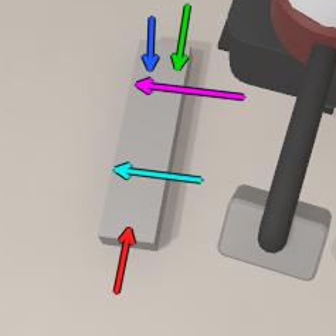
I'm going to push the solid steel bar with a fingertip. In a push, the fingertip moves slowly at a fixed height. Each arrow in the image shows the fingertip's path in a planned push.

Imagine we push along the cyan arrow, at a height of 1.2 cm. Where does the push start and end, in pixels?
From [200, 180] to [116, 169]

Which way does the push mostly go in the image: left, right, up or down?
left

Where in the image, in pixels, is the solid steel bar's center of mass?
[148, 141]

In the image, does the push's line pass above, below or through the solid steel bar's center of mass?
Below it

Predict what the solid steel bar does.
It slides, and turns clockwise by about 35° (seen from above).
